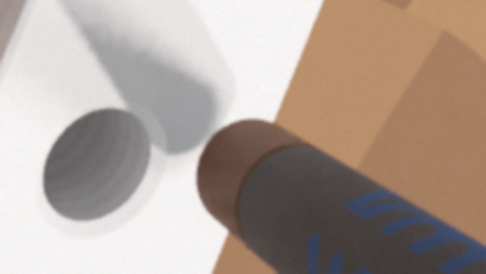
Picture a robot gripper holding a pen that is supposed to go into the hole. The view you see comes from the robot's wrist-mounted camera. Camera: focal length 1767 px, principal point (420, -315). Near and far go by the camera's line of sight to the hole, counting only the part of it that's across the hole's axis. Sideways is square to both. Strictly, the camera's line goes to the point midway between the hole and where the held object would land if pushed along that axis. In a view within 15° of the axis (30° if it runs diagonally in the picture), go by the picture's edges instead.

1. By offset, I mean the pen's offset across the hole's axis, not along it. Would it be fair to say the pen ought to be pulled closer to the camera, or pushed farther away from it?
pulled
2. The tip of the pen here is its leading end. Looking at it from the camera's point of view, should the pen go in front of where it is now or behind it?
front
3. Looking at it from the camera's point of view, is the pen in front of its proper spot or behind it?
behind
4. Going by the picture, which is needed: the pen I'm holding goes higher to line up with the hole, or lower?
lower
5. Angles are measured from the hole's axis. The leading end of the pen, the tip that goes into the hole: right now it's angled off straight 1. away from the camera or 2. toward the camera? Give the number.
1
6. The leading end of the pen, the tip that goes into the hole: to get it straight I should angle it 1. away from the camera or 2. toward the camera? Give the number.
2
